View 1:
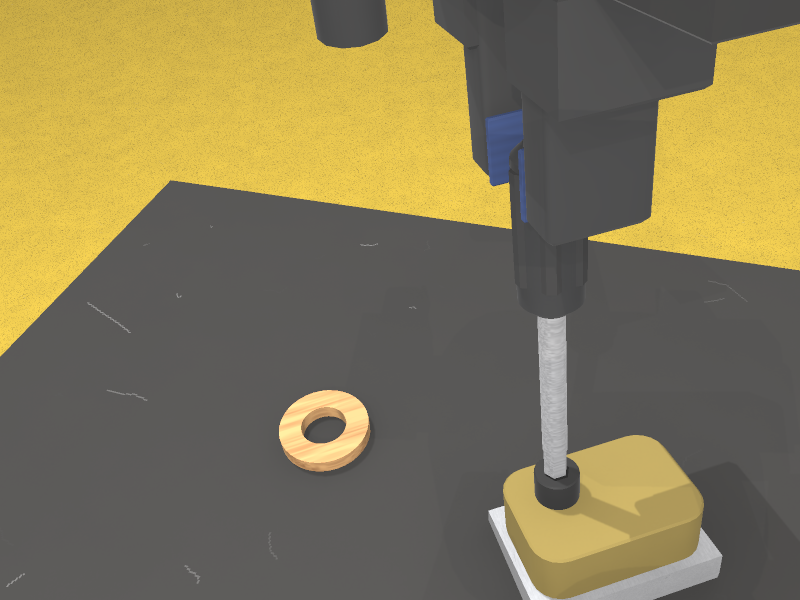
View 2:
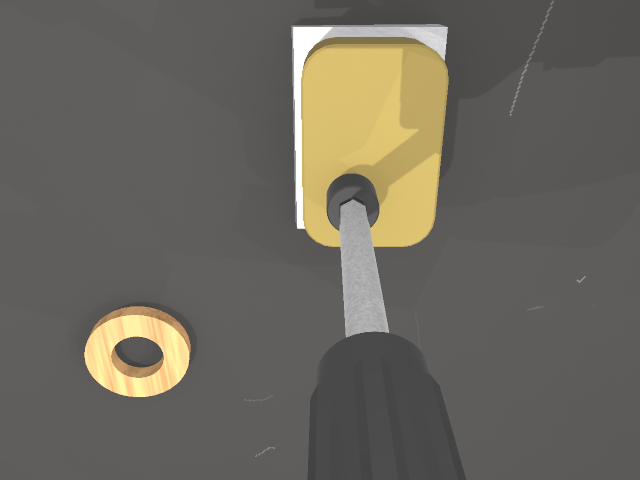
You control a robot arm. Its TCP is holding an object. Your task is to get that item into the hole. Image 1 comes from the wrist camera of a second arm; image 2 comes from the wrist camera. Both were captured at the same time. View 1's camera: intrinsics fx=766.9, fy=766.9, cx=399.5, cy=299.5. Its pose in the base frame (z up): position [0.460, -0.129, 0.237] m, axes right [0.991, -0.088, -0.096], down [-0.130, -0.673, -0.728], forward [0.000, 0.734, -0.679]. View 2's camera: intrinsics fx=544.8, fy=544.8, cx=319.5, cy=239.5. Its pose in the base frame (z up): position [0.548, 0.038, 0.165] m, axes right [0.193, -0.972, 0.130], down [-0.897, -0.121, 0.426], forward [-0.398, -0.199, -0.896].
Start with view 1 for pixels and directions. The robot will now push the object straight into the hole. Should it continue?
Yes. It's lined up and straight, so slide it straight in.
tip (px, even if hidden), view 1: (555, 470)
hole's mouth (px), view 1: (556, 470)
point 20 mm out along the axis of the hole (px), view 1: (555, 423)
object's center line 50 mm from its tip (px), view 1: (552, 342)
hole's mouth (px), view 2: (353, 210)
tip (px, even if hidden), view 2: (352, 212)
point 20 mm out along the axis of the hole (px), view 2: (357, 244)
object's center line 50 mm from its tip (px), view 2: (365, 321)
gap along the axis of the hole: 0.2 mm
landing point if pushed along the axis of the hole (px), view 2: (352, 211)
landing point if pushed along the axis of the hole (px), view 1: (555, 470)
